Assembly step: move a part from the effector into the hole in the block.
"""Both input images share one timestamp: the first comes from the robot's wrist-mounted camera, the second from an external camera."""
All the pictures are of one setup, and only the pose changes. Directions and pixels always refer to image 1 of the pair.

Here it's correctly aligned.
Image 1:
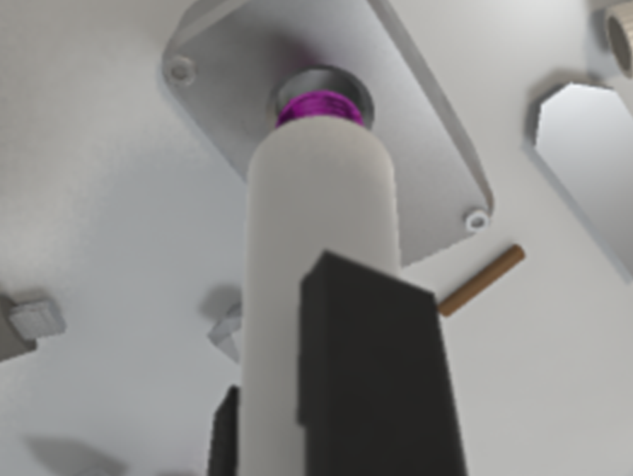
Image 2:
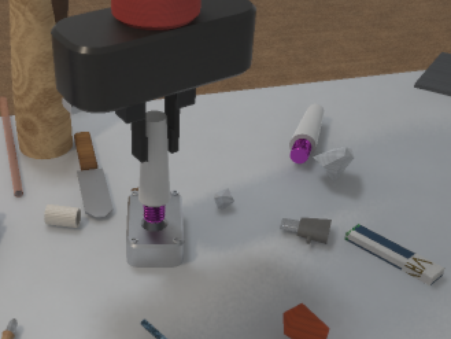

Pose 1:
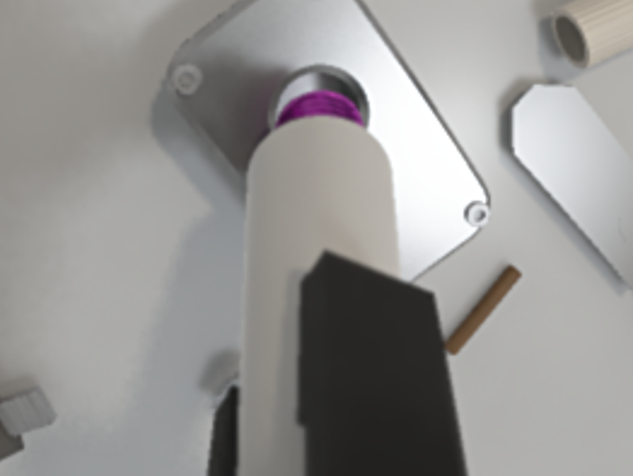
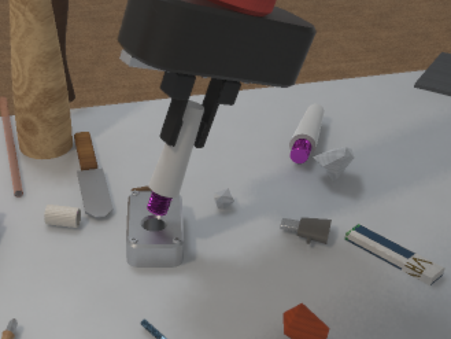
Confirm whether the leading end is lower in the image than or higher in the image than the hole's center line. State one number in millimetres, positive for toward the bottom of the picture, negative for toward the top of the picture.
0.3
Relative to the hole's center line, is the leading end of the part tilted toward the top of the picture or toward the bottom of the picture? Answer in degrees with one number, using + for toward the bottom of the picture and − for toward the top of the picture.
-18
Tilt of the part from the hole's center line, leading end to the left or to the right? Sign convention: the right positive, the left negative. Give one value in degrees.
8
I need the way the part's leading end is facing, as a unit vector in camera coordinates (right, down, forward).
[0.00, -0.61, 0.80]
